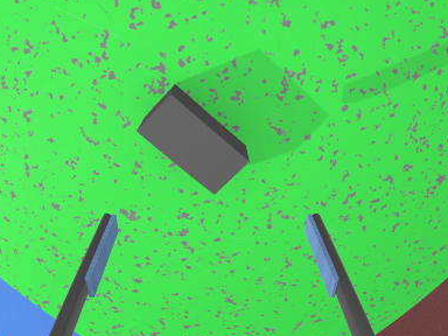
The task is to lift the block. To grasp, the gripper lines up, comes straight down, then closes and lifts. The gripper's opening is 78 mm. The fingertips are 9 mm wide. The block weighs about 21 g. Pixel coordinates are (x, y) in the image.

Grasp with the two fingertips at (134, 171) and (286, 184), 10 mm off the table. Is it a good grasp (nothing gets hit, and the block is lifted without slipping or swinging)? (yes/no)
no
